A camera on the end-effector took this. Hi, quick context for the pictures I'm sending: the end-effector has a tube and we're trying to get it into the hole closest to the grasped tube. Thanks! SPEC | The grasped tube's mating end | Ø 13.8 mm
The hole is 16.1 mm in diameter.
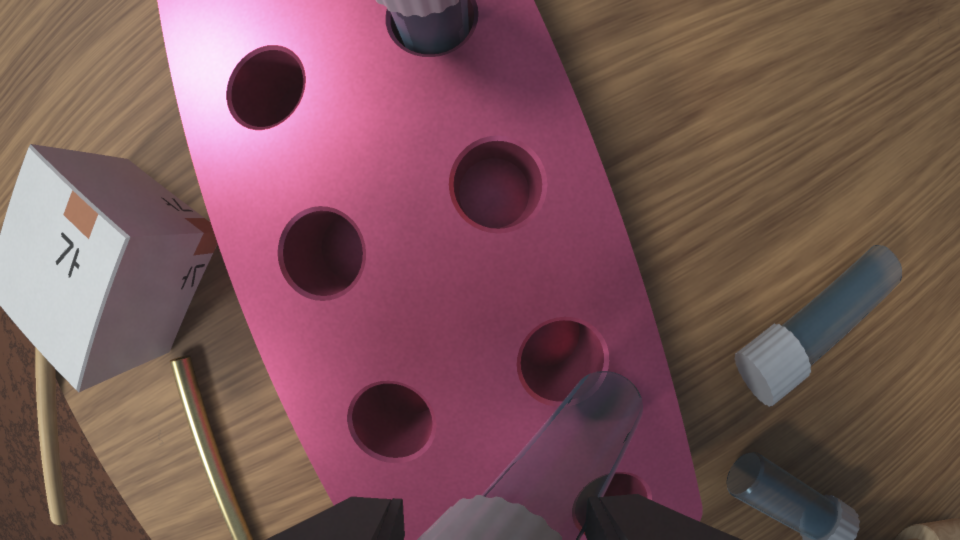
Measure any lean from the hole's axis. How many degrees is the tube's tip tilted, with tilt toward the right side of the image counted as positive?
29°
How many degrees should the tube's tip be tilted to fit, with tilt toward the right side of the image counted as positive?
-29°
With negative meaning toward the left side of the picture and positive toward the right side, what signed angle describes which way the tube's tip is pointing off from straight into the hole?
+29°
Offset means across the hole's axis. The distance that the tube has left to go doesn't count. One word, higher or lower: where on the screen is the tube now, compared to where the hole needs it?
lower
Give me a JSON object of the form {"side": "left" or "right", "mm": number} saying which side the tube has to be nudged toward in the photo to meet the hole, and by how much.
{"side": "left", "mm": 8.3}
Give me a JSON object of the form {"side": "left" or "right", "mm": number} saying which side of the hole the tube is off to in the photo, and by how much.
{"side": "right", "mm": 8.3}
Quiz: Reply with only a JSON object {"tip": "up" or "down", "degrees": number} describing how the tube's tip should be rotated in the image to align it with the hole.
{"tip": "down", "degrees": 6}
